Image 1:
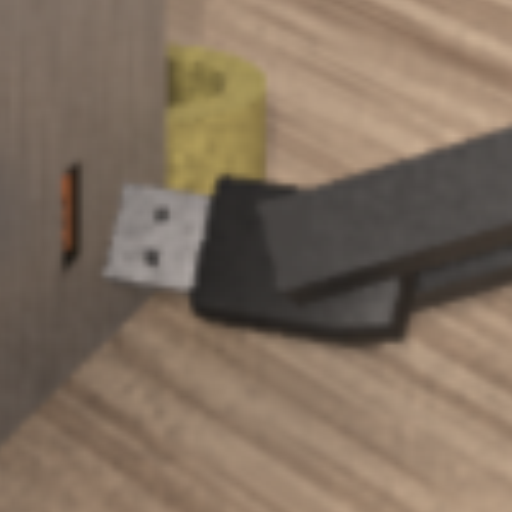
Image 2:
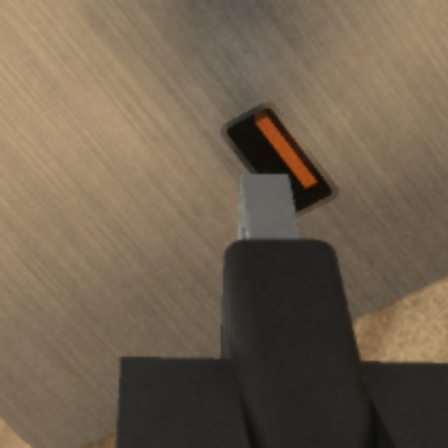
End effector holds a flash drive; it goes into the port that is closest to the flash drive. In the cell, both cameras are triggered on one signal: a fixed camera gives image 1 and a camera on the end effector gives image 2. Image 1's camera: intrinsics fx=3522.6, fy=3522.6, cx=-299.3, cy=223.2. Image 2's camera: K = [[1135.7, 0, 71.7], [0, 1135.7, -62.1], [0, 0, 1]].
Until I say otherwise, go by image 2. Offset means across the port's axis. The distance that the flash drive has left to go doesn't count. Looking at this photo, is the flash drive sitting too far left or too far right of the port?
It's sitting too far left.

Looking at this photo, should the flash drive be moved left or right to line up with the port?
It should be moved right.

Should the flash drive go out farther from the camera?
No

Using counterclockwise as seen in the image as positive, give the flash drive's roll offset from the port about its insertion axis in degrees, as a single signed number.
-34

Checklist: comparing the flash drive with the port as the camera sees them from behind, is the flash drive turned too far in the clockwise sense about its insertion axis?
Yes

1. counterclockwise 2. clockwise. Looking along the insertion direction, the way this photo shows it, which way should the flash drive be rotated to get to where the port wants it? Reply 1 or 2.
1
